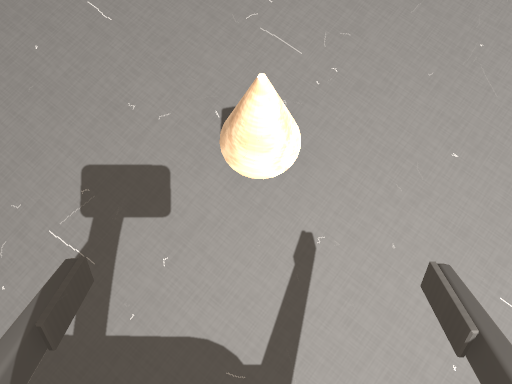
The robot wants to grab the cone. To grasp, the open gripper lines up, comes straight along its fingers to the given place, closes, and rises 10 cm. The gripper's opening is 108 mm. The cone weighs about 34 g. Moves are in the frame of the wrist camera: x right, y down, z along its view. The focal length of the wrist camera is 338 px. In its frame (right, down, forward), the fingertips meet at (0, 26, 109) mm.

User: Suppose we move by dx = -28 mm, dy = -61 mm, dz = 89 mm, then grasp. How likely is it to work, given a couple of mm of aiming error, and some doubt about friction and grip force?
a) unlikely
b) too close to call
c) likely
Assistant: b

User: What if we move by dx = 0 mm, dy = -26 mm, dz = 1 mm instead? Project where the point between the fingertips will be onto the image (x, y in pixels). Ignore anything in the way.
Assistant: (256, 190)

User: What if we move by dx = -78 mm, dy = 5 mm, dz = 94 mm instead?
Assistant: (126, 242)

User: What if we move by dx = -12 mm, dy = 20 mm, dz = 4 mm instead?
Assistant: (220, 328)

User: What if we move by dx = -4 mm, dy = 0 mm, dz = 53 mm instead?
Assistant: (248, 245)

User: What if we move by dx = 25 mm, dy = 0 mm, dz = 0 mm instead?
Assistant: (333, 270)
